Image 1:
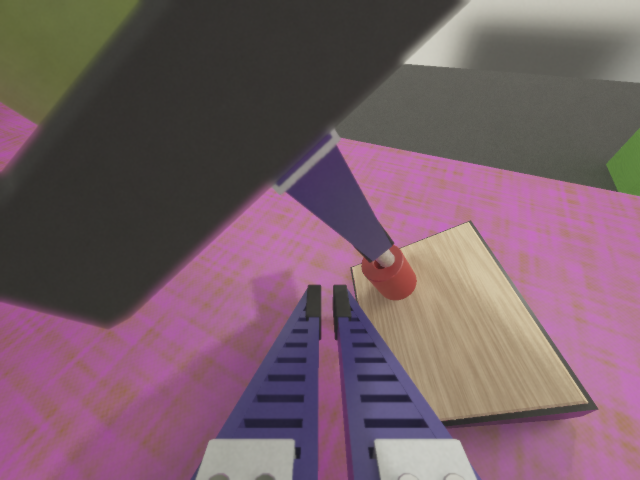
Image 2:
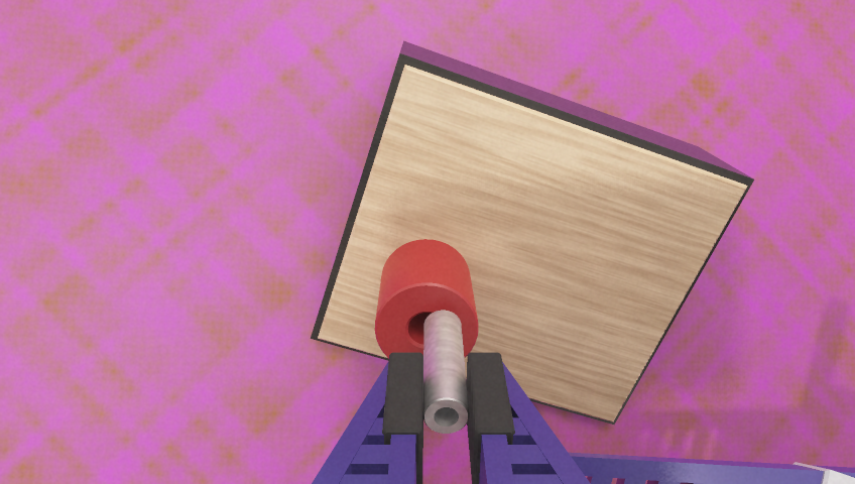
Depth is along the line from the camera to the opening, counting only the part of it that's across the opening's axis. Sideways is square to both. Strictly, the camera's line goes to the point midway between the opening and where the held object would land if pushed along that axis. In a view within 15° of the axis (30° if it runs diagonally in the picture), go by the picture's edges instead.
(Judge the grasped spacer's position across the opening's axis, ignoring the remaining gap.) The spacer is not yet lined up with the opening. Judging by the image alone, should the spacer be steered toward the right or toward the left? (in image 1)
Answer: Toward the left
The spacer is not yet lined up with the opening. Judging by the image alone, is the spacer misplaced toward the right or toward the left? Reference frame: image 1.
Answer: Toward the right
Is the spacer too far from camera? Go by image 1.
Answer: No
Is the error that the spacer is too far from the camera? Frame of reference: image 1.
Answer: No
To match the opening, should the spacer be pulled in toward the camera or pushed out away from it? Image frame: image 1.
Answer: Pushed out
